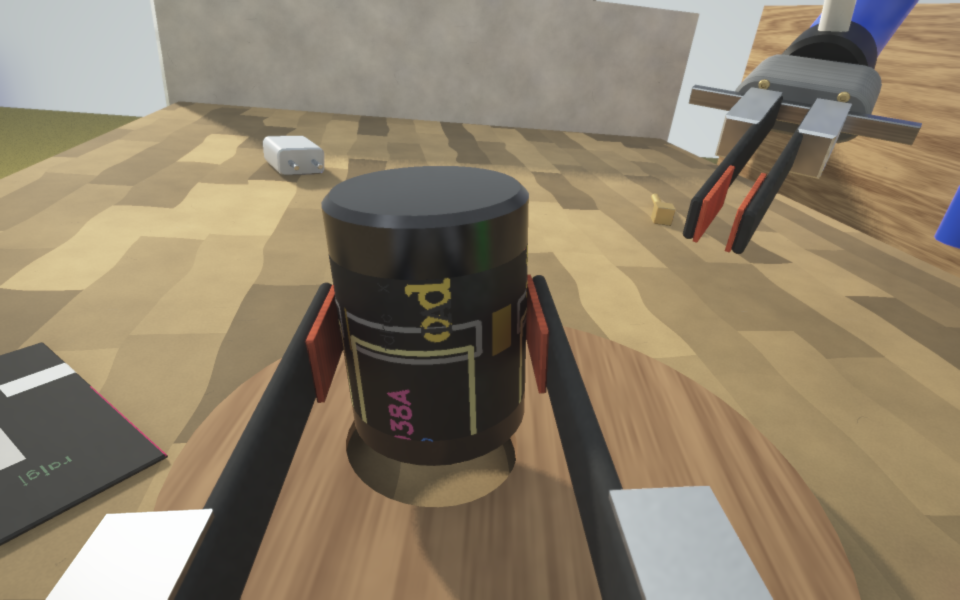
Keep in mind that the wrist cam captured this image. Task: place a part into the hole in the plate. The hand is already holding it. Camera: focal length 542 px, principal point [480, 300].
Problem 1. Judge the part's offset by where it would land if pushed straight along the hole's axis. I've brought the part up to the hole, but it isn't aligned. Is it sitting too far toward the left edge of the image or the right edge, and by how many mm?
The right edge, 1 mm

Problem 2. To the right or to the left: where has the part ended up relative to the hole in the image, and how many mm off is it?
To the right, 1 mm

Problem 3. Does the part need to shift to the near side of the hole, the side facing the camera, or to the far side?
far

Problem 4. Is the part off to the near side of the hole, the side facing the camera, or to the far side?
near

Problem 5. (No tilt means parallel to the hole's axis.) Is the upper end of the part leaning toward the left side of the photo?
Yes

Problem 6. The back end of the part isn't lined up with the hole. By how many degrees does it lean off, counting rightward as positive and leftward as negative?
-7°
